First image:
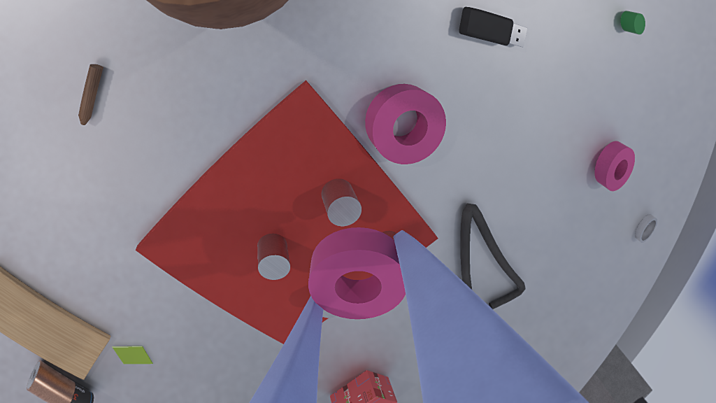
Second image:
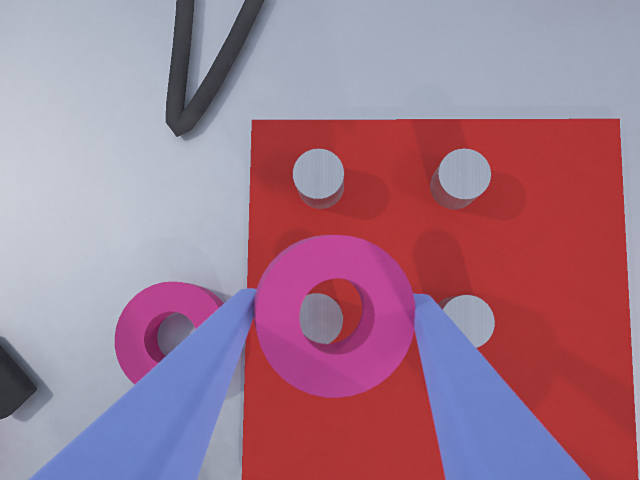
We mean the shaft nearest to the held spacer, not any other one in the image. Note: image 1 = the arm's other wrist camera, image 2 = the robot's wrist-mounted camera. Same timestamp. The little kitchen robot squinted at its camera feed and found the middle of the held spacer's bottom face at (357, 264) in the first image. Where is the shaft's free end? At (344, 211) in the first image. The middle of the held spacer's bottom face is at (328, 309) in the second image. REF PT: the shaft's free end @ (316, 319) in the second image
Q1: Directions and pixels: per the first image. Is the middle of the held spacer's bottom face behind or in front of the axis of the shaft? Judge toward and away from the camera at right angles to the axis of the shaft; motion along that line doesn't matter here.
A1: behind
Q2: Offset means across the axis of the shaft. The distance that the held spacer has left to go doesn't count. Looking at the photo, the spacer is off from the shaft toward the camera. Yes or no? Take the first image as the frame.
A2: No
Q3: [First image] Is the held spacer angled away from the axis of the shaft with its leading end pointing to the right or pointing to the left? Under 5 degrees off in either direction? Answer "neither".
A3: right
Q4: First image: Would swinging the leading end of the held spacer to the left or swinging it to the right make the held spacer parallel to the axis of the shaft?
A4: left
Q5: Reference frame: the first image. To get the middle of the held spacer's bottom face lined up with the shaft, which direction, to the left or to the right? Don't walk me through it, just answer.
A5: right
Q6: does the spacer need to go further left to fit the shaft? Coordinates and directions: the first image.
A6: no
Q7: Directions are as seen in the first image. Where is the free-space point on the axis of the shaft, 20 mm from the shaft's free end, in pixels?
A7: (354, 234)
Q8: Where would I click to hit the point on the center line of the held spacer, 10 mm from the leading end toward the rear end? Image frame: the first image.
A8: (358, 280)
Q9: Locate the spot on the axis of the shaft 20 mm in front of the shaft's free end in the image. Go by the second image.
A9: (313, 321)
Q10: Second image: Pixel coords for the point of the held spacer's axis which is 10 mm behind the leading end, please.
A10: (334, 314)
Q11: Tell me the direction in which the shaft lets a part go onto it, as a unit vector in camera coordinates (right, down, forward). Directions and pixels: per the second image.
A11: [0.04, 0.12, 0.99]
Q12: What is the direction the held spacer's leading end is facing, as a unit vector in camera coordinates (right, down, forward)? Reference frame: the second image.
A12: [-0.15, -0.01, 0.99]
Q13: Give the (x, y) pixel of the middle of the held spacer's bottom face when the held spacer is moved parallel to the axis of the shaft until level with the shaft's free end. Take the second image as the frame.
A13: (331, 309)
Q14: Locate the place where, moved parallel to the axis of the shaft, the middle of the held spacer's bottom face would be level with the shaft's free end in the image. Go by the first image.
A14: (341, 221)
